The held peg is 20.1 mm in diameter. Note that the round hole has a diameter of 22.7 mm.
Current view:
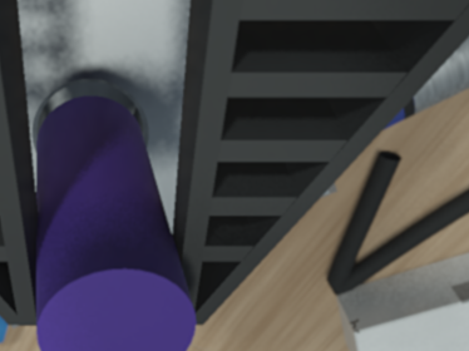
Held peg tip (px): (90, 147)
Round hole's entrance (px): (90, 136)
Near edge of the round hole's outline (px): (89, 83)
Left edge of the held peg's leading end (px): (36, 149)
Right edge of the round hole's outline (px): (143, 136)
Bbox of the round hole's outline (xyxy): [37, 84, 143, 183]
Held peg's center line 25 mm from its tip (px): (100, 220)
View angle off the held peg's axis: 27°
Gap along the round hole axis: 15.8 mm
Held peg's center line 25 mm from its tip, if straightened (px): (91, 221)
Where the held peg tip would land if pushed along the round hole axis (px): (89, 112)
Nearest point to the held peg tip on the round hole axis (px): (91, 173)

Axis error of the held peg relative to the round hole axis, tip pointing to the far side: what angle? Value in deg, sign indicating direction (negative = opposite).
0

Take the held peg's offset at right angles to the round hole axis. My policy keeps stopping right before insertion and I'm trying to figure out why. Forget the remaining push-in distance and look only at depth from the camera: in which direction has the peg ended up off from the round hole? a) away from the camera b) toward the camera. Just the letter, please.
b

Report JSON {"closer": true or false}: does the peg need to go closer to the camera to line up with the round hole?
{"closer": false}

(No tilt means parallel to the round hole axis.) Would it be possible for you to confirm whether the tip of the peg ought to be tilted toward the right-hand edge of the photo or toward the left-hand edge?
It ought to be tilted toward the right-hand edge.

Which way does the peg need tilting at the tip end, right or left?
Right
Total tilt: 4°
